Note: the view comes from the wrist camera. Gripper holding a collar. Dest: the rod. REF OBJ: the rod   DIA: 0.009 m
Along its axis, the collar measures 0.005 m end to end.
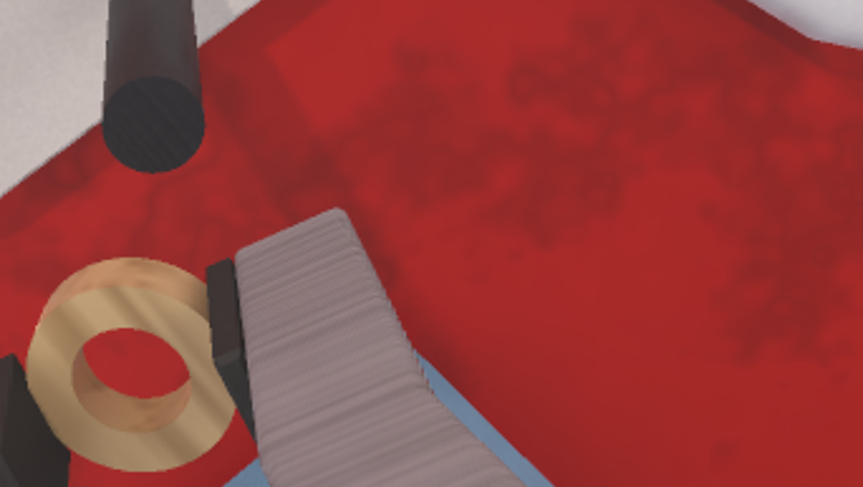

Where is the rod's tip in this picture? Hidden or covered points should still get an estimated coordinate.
(153, 125)
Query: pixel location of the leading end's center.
(139, 347)
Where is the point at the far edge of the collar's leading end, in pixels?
(141, 435)
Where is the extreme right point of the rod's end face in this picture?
(205, 124)
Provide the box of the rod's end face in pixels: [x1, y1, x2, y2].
[101, 76, 205, 173]
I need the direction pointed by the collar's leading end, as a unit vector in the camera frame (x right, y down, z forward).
[0.16, -0.31, 0.94]
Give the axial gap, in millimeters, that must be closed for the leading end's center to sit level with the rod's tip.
14 mm
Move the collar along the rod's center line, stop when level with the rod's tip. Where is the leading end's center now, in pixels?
(140, 267)
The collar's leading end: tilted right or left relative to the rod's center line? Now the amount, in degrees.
right, 8.6°
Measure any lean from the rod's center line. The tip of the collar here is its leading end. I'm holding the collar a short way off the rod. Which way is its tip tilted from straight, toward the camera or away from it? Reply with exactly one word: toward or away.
toward
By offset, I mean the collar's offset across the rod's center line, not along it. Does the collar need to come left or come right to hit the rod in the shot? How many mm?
Right, 1 mm
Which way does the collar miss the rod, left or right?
left
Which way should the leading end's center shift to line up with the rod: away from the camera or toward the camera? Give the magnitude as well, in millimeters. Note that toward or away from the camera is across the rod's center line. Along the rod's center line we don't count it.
toward, 13 mm
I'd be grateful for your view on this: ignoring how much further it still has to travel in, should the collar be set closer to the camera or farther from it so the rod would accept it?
closer
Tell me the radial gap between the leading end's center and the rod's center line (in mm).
13 mm
